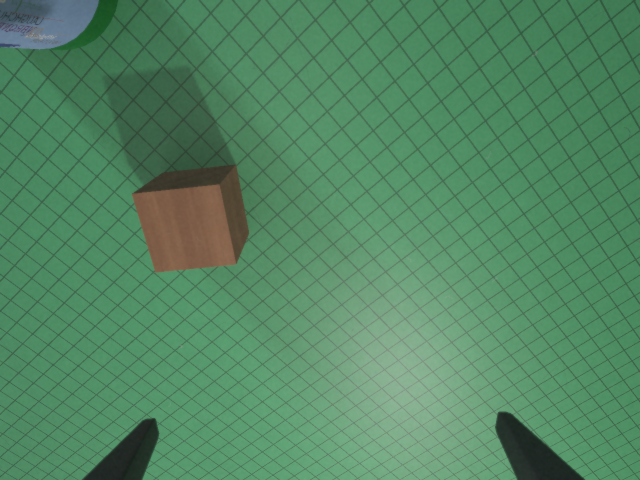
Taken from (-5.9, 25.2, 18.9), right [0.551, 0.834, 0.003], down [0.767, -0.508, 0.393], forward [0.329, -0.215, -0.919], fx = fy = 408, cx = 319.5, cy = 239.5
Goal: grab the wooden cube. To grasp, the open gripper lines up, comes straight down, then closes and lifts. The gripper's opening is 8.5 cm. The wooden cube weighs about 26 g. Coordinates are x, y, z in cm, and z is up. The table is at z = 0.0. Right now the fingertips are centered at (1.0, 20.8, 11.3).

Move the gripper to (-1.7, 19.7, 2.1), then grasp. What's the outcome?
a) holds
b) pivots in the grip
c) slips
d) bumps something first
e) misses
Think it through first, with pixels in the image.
Open fingertips: (173, 228) and (365, 223)
Their height above the table: 2.1 cm
Way in: a finger hits the wooden cube at (163, 246).
Answer: d

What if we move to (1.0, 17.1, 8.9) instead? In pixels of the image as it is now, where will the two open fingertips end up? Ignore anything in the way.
(99, 412) and (361, 407)

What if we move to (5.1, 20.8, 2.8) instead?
(281, 334) and (460, 330)

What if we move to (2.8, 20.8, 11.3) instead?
(203, 467) and (523, 461)
